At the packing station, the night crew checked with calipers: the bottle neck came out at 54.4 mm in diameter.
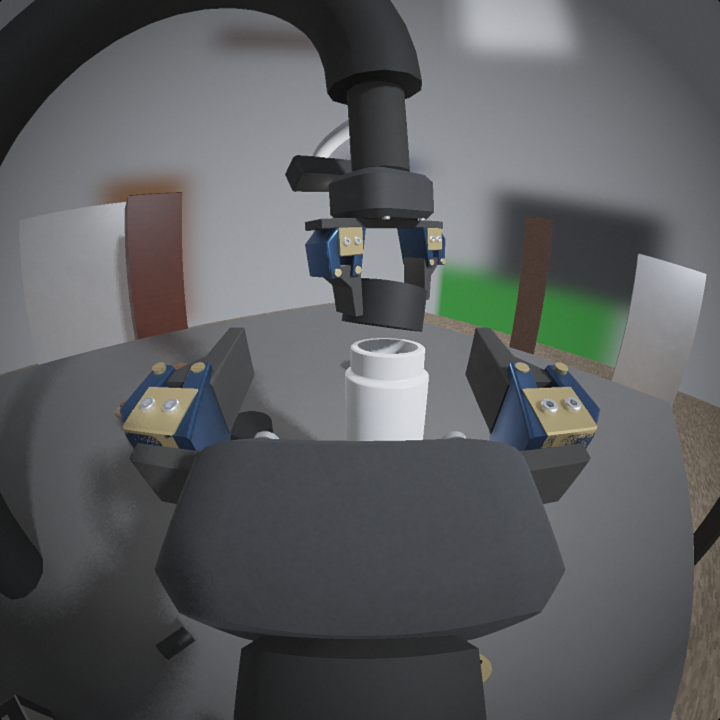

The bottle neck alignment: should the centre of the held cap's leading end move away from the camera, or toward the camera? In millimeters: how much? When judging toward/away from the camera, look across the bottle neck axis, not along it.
Hard to tell from this view: probably between 11 mm toward and 3 mm away. A closer look or another angle would help.
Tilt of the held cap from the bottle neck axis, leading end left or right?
left
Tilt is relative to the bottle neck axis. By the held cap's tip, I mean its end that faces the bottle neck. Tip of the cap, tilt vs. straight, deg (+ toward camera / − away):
12°
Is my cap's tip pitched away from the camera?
No.
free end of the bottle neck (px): (387, 345)
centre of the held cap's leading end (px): (381, 326)
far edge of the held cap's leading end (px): (381, 327)
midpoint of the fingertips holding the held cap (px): (386, 304)
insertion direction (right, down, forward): [-0.01, 0.96, 0.28]
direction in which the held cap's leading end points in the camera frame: [-0.13, 0.99, 0.09]
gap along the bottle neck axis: 14 mm
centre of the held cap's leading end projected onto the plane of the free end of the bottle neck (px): (381, 344)
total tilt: 13 degrees
